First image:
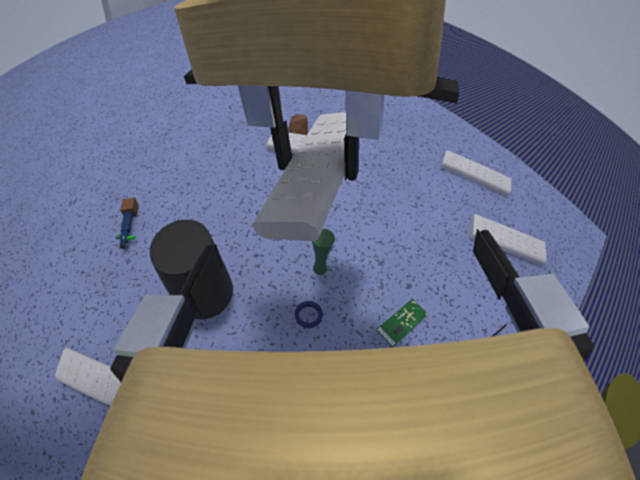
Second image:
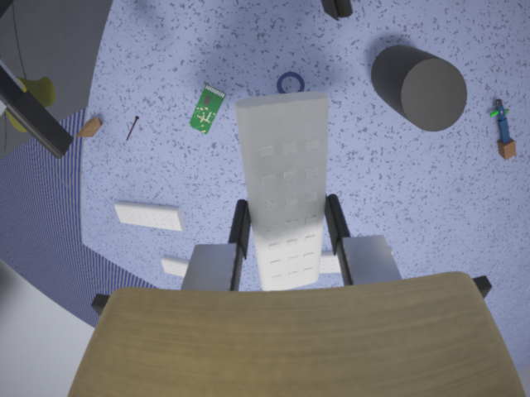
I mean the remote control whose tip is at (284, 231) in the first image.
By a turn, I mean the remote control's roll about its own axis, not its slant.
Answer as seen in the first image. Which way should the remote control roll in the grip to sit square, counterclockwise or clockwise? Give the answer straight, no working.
clockwise
